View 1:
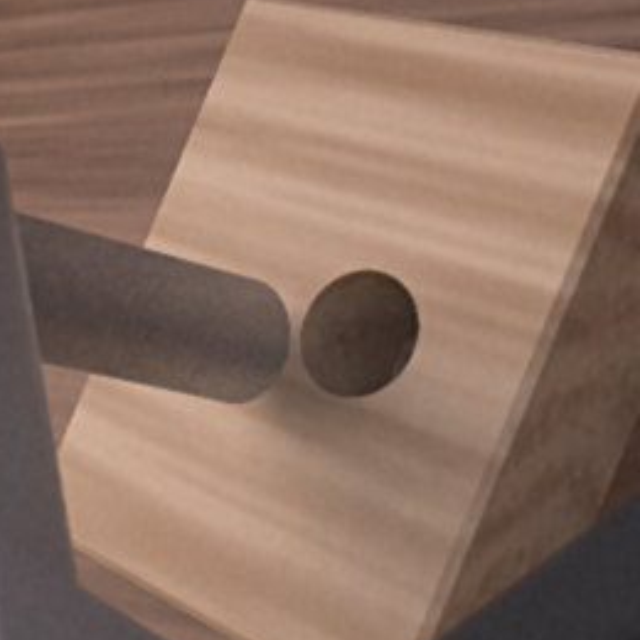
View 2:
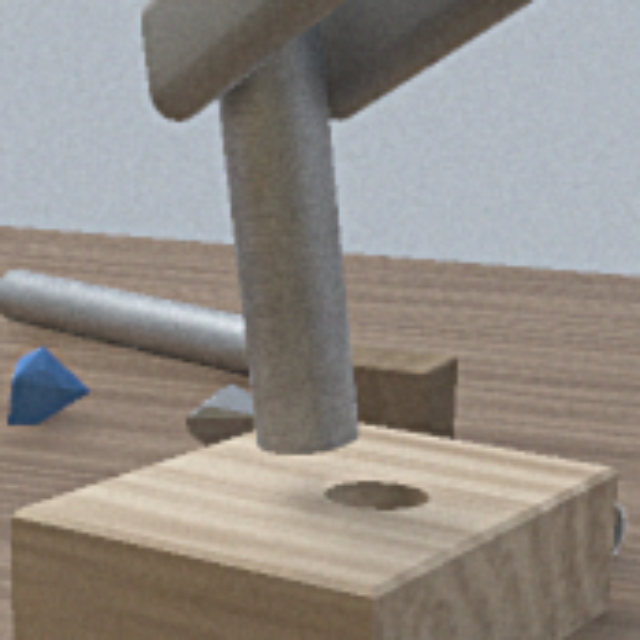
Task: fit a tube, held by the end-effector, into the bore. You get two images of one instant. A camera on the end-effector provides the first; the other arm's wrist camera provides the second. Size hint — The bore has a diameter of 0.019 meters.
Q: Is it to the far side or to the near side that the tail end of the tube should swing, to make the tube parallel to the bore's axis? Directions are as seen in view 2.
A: Far side

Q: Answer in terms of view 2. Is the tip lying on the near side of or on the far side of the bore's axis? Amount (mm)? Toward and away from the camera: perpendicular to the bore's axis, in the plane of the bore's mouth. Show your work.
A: View 2: tip at (308, 438), bore at (377, 495)
View 1: tip at (240, 340), bore at (357, 333)
Let g be the gap along the axis, d the offset away from view 2's camera, and s the offset to the right in view 2
s ≈ -12.8 mm
In view 2 it looks 9.6 mm out along the axis: 0.96 g + 0.27 d + 0.01 s = 9.6
In view 1 it looks 8.7 mm across the axis (down is positive): -0.8 d - 0.6 s = 8.7
Solving: g = 10.5 mm, d = -1.3 mm
=> 1.3 mm to the near side

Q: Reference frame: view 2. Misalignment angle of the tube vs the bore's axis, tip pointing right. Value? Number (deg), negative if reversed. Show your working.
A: Tip at (308, 438)
50 mm back along its center line: (279, 160)
If it were straight, that would be at (317, 156)
The difference has a component of 37.8 px left
At about 5.87 px/mm, that's 37.8 / 5.87 = 6.4 mm
Its tail end leans asin(6.4 / 50) = 7° that way, so its tip points right
=> 7
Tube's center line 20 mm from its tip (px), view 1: (140, 315)
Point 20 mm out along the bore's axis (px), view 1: (278, 292)
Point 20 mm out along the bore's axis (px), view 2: (382, 387)
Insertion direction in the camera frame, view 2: [-0.03, 0.96, 0.27]
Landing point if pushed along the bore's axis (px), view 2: (306, 494)
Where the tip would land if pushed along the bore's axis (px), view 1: (280, 359)
